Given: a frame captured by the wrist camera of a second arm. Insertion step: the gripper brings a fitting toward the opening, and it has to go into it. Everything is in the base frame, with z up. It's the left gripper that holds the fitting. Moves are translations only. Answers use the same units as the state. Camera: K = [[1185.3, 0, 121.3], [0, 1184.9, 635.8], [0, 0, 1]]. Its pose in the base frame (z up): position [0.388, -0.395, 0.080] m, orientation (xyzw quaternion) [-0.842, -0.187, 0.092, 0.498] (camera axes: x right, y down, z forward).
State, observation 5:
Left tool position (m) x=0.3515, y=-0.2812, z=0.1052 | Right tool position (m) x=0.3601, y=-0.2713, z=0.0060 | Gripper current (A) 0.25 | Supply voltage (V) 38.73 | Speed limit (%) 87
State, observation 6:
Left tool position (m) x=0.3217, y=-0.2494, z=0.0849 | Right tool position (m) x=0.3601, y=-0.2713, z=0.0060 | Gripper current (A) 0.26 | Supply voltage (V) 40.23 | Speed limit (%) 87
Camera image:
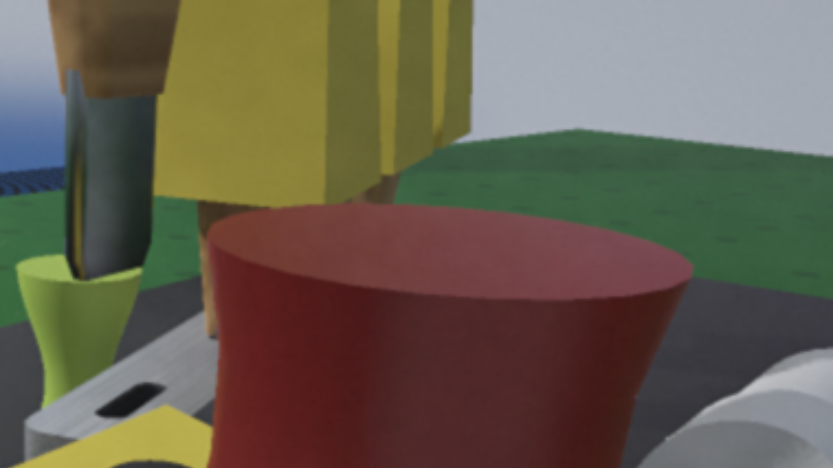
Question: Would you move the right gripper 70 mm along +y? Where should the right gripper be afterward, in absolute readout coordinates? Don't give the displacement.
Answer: x=0.3601, y=-0.2013, z=0.0060
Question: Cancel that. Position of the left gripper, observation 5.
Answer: x=0.3515, y=-0.2812, z=0.1052
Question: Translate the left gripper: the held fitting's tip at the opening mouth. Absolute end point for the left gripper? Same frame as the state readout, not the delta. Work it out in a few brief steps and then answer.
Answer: Now at x=0.3217, y=-0.2494, z=0.0849
Move by x=0.0017, y=0.0057, z=-0.0192
x: 0.3217 + 0.0017 = 0.3234
y: -0.2494 + 0.0057 = -0.2437
z: 0.0849 - 0.0192 = 0.0657
So: x=0.3234, y=-0.2437, z=0.0657
